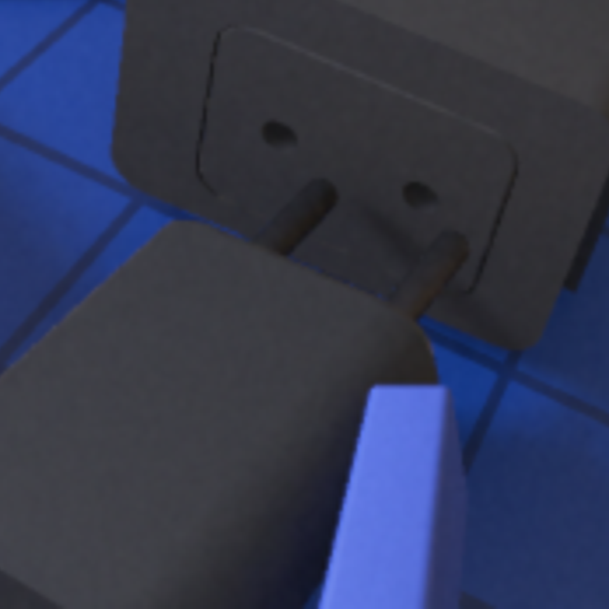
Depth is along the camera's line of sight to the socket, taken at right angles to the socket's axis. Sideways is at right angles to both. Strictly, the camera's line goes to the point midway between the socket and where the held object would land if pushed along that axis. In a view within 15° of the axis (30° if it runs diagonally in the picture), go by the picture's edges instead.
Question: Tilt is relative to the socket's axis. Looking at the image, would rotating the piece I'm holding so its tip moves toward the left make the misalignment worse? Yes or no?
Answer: No
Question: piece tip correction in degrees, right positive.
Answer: -10
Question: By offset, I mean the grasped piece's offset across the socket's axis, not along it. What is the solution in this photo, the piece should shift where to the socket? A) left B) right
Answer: A
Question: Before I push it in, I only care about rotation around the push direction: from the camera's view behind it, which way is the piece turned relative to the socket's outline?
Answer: Counterclockwise
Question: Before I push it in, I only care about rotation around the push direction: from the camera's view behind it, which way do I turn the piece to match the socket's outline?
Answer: Clockwise
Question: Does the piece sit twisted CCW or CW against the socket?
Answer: It sits twisted 18° CCW.
